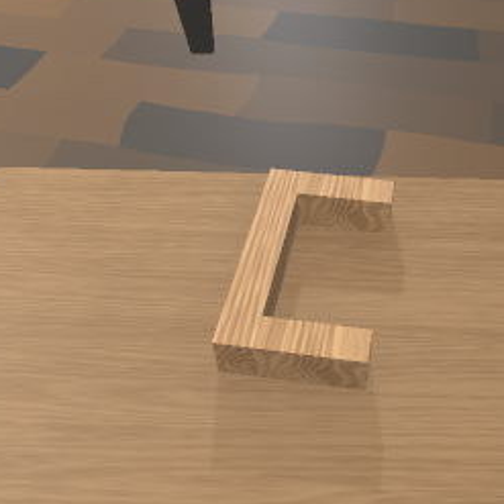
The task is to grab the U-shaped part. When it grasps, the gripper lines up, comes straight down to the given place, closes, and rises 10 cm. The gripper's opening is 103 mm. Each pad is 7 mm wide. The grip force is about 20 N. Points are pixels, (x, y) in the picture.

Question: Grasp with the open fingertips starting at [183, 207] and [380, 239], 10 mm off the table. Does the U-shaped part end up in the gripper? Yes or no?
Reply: Yes
